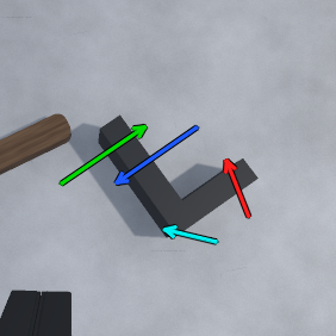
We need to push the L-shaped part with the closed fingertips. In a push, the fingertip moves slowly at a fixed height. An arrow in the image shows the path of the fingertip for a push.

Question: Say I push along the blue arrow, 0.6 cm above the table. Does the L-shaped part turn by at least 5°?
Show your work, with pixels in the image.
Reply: The push goes from (196, 127) to (117, 182).
In the image, it goes mostly left.
The center of mass is at (168, 184).
The push's line passes above the center of mass.
Pushing left, above the center of mass, turns it counterclockwise.
Answer: Yes.
